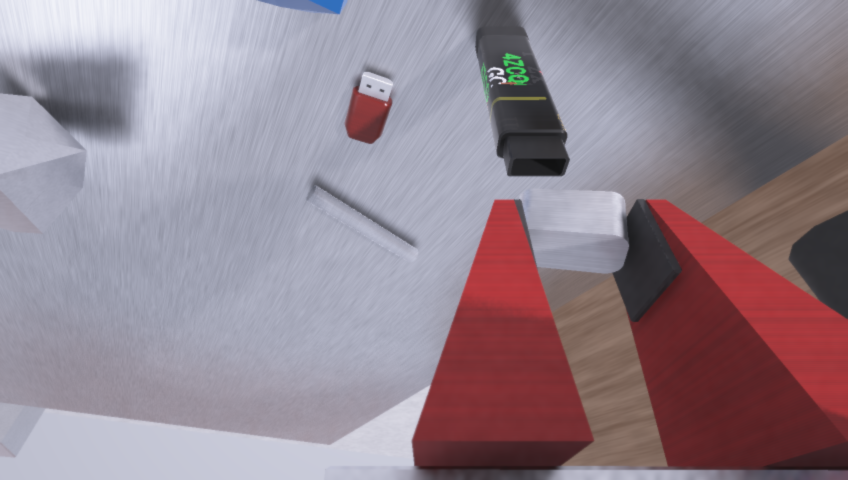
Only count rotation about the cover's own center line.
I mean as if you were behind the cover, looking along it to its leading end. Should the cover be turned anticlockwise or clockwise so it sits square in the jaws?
Clockwise
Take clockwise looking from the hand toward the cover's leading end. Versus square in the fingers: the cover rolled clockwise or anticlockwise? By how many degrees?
Anticlockwise, 10°
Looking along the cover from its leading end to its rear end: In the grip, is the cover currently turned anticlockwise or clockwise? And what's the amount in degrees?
Clockwise, 10°
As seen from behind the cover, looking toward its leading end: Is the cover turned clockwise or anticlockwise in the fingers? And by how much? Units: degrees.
Anticlockwise, 10°
